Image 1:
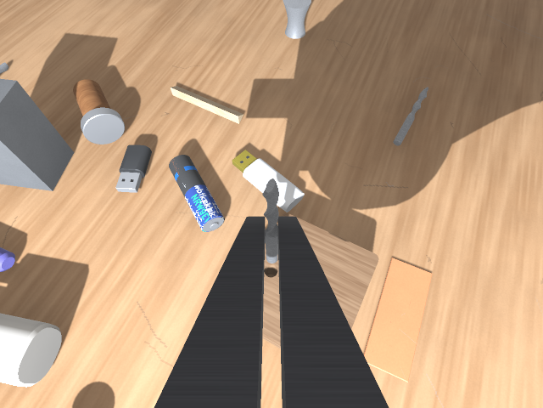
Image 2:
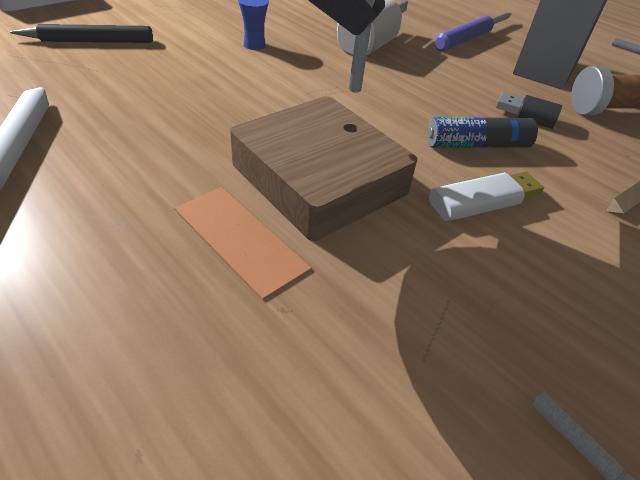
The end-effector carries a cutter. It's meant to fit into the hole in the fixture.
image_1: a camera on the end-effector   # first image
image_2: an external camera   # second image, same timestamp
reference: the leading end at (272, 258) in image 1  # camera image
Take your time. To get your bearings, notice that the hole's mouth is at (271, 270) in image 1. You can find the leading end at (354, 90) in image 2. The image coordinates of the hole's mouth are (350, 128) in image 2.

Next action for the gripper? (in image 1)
Move the cutter 0.6 mm left. Then guide it straight in.
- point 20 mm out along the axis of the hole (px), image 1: (270, 256)
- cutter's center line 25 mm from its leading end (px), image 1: (271, 234)
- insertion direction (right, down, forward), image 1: [0.00, 0.50, 0.87]
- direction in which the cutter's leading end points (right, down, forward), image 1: [0.01, 0.50, 0.86]
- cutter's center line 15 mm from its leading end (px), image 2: (360, 53)
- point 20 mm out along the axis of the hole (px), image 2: (356, 85)
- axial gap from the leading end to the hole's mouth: 18.0 mm
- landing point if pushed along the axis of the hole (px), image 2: (349, 128)
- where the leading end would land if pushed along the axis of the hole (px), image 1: (272, 271)
